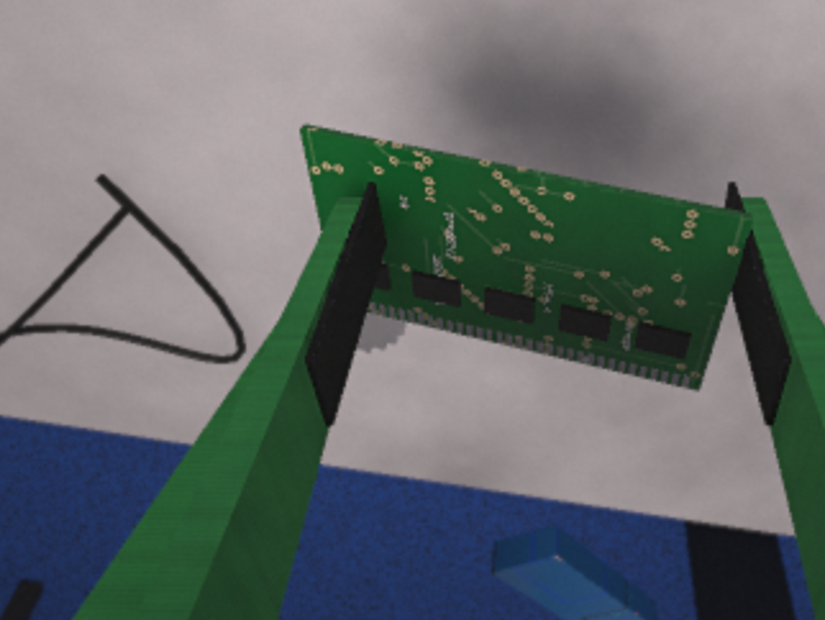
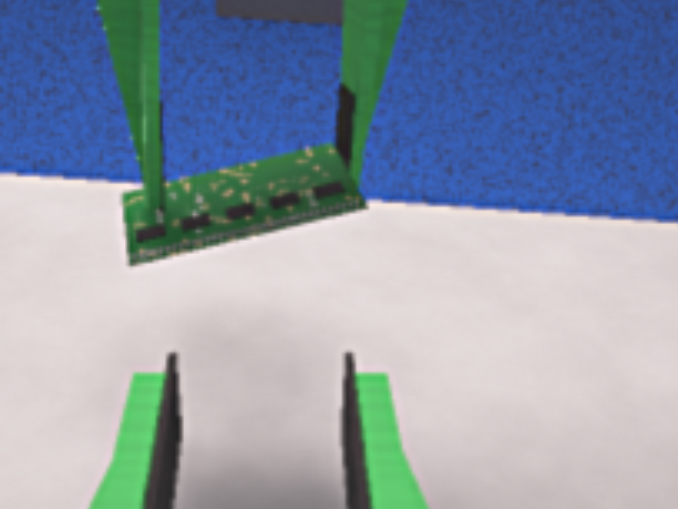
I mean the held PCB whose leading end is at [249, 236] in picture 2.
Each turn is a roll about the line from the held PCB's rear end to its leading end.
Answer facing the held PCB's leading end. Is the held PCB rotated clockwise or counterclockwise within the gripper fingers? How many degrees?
counterclockwise, 13 degrees
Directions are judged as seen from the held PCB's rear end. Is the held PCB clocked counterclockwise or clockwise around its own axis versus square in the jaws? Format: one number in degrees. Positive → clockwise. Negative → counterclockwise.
13
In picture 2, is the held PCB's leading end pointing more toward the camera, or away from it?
toward
